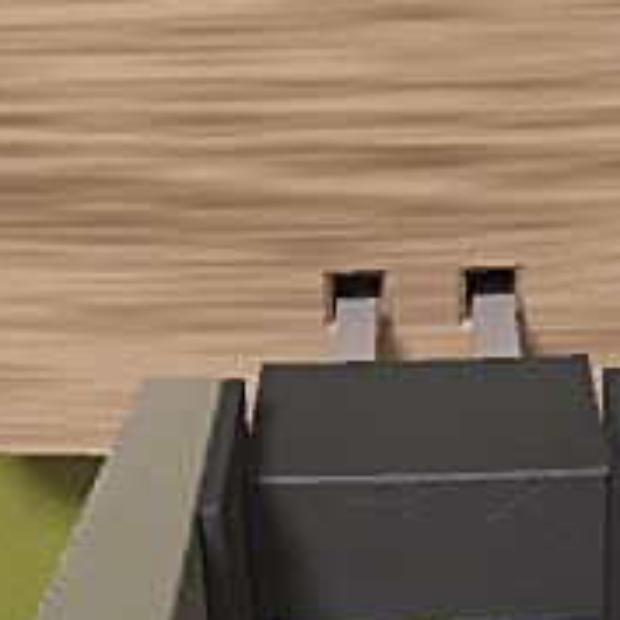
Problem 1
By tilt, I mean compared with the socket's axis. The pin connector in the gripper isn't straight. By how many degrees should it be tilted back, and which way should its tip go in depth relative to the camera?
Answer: 2°, tip away from the camera
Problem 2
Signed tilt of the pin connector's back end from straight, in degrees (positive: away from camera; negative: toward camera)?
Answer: +2°
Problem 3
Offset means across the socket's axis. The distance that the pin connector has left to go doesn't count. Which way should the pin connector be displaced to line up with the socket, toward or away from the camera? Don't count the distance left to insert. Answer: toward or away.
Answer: toward
